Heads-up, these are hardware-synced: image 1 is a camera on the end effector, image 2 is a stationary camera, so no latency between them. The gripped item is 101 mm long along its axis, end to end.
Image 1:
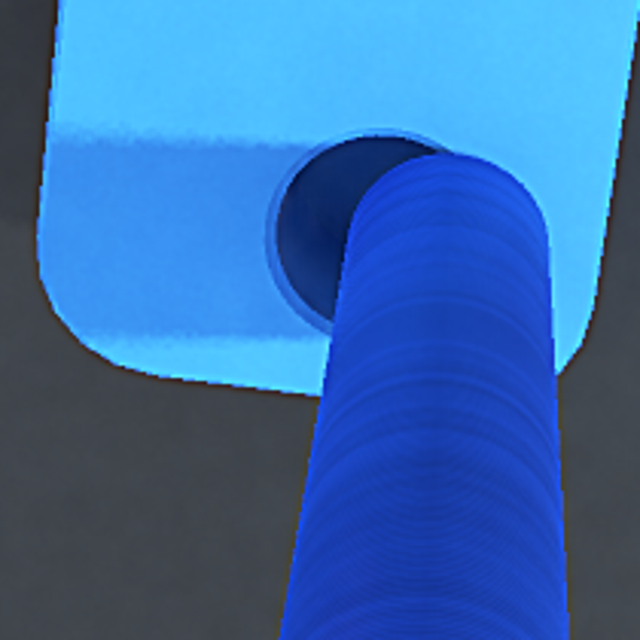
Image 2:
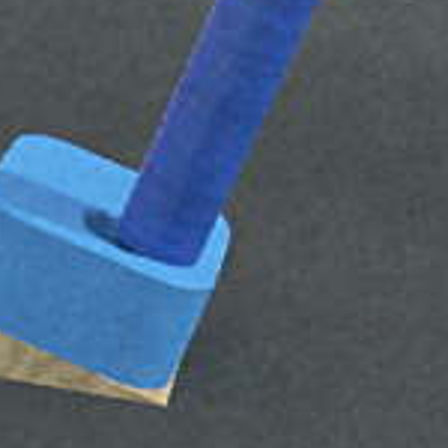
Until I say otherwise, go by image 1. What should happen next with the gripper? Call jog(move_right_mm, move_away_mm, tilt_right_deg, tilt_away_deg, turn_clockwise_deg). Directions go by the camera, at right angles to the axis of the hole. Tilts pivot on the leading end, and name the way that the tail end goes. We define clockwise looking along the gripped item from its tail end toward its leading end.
jog(-5.7, 0.0, 0, -2, 0)
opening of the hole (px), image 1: (380, 239)
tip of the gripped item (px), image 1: (448, 248)
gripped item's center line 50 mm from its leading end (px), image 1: (430, 547)
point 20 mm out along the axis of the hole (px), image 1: (366, 330)
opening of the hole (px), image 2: (128, 234)
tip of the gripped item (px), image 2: (156, 243)
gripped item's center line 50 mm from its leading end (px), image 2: (261, 12)
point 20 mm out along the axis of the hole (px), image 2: (168, 142)
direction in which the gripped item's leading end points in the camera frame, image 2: [-0.34, 0.86, 0.38]
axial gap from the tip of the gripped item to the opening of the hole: 0.4 mm
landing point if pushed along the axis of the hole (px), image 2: (155, 245)
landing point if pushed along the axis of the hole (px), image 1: (448, 246)
